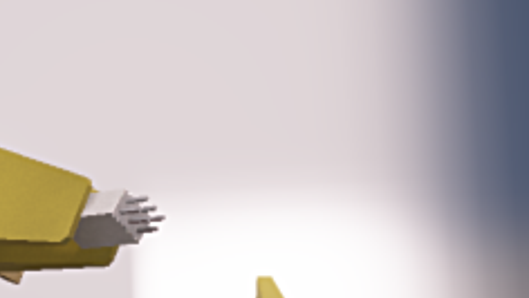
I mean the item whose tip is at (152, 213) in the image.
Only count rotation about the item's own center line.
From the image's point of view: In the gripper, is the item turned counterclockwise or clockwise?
Clockwise

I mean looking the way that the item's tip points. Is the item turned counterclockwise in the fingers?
Yes

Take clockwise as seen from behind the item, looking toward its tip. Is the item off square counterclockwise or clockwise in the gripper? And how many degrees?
19 degrees counterclockwise
